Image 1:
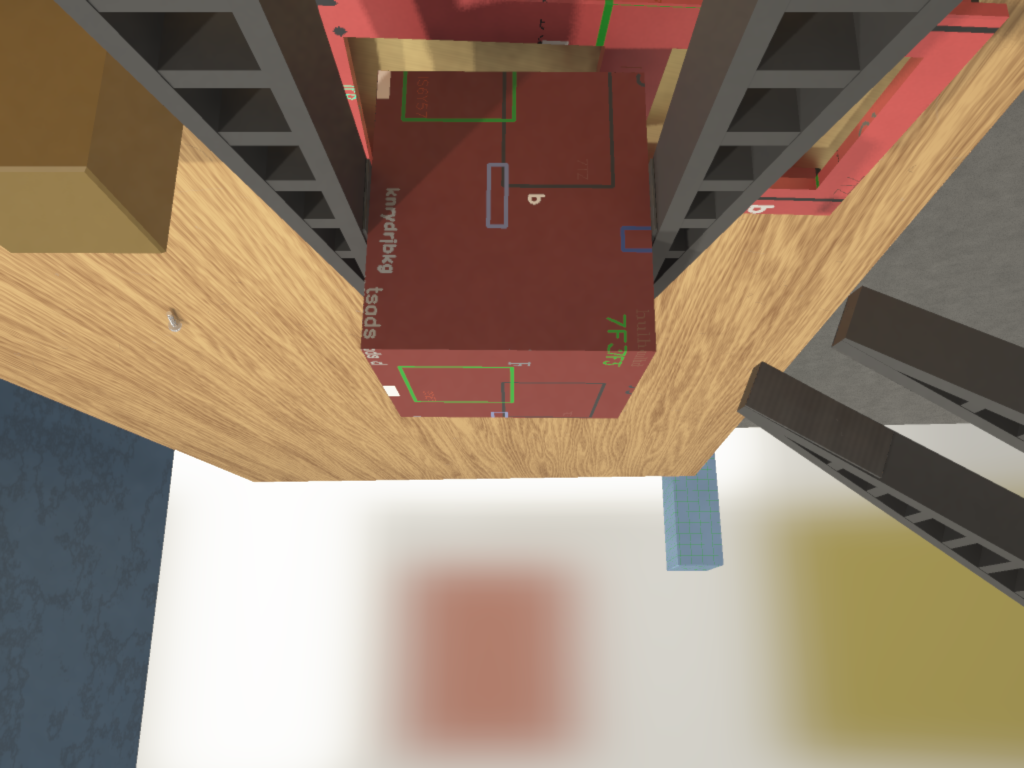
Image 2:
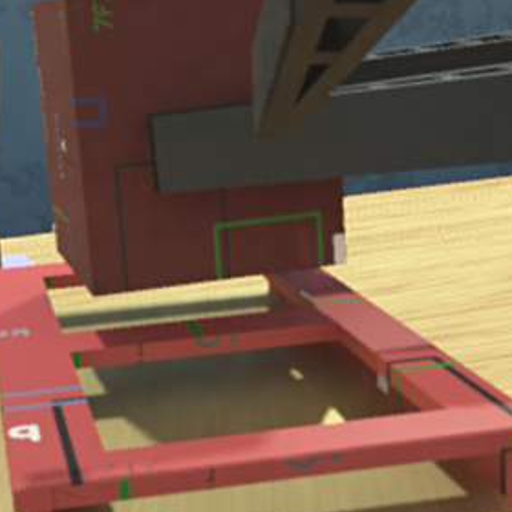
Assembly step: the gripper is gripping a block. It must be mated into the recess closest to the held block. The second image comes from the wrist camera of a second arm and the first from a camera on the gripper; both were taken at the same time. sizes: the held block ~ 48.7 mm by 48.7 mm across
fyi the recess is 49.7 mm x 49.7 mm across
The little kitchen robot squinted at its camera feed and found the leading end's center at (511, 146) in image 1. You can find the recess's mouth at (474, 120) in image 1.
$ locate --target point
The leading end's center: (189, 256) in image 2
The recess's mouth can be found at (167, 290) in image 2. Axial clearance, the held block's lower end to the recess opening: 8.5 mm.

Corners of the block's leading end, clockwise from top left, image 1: (377, 70), (644, 72), (611, 203), (410, 201)
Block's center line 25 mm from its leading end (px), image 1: (510, 254)
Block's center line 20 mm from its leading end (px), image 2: (182, 159)
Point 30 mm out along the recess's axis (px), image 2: (158, 149)
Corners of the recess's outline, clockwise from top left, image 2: (41, 276), (253, 255), (316, 305), (62, 333)
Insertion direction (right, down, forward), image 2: [0.07, 0.98, 0.21]
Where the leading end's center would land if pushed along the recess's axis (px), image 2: (192, 296)
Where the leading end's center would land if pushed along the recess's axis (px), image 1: (511, 111)
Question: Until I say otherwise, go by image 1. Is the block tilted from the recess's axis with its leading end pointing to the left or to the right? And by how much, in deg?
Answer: 1 deg right
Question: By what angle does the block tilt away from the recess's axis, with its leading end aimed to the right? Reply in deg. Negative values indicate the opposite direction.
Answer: 1
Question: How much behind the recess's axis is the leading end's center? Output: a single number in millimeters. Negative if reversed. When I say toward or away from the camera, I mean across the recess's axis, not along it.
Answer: -3.5
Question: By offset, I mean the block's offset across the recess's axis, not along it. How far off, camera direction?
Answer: 3.5 mm too close to the camera.
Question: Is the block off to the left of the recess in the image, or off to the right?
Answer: It's off to the right.
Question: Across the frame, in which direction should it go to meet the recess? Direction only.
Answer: left
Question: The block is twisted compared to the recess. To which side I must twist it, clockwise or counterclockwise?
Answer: Clockwise
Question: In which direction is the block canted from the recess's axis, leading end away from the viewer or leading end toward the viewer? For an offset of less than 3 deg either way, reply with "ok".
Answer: ok
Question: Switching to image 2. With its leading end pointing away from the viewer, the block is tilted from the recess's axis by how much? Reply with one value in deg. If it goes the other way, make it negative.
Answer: 0
